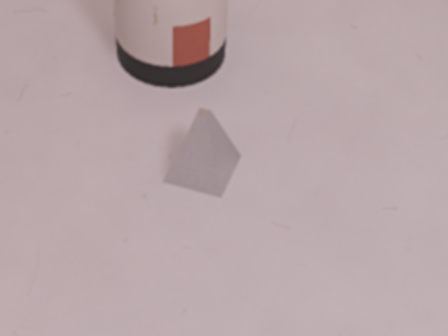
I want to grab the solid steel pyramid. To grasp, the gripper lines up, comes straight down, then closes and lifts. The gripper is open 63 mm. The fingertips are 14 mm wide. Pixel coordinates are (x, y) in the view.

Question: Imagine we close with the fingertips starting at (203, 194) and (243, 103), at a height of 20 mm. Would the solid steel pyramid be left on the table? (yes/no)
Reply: no
